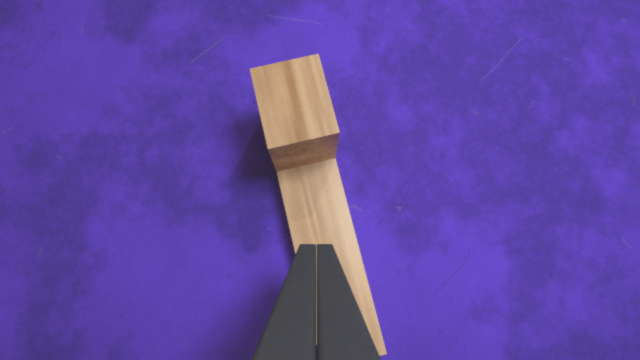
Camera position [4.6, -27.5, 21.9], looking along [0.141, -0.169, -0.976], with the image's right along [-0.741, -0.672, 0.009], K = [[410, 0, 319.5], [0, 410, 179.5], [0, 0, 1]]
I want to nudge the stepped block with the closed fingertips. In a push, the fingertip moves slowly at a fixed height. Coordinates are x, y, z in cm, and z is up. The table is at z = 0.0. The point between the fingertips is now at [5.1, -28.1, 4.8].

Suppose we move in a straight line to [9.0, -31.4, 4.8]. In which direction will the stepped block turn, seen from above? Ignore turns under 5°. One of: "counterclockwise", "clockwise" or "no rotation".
no rotation

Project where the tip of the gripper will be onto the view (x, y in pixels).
[301, 135]

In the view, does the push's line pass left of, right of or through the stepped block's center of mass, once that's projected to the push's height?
Through it

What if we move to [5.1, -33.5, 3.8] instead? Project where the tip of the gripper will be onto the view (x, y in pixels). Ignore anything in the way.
[395, 165]
